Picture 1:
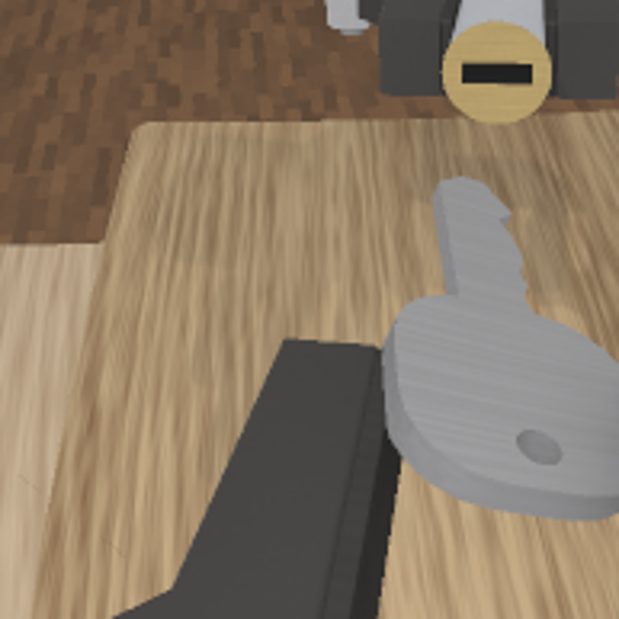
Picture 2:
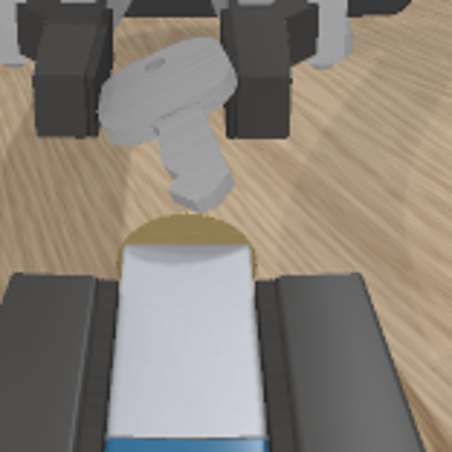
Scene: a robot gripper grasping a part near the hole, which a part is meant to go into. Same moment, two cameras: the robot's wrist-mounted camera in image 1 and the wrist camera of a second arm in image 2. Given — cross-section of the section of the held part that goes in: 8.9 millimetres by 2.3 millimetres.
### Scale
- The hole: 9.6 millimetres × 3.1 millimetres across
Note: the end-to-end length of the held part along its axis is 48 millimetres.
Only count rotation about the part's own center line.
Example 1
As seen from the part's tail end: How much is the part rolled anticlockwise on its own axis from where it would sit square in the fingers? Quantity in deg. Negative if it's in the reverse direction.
-24
